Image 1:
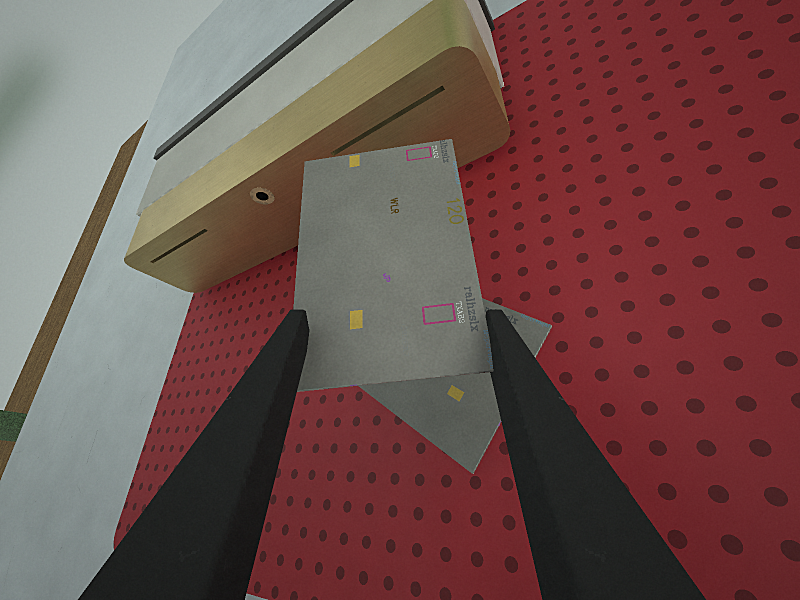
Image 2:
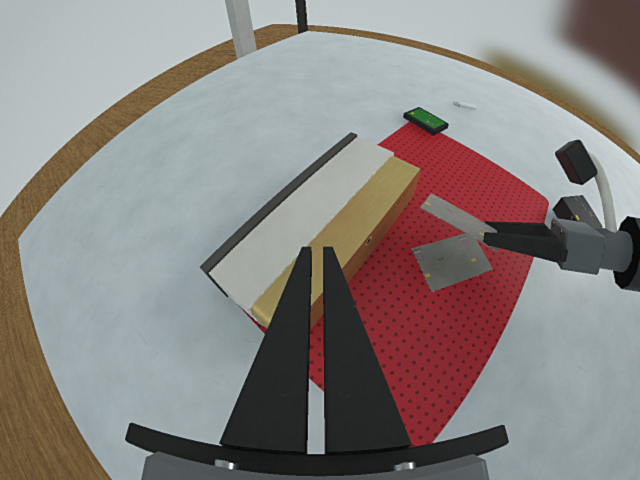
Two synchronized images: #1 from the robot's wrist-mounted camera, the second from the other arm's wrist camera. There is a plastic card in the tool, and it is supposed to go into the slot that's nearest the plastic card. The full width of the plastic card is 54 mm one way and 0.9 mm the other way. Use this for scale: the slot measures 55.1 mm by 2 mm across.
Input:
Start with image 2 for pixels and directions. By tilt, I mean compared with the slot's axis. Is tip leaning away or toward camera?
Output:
toward
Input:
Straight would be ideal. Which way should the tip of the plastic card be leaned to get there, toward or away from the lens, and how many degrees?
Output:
Away from the lens, 2.4°
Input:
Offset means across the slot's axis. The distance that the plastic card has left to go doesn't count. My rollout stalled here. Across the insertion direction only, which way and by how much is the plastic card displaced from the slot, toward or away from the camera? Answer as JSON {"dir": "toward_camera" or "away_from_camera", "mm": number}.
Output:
{"dir": "toward_camera", "mm": 3.3}
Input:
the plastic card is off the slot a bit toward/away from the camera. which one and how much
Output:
toward, 3.3 mm
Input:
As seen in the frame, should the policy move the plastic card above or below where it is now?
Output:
Below
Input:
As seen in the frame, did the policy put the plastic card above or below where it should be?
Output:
Above
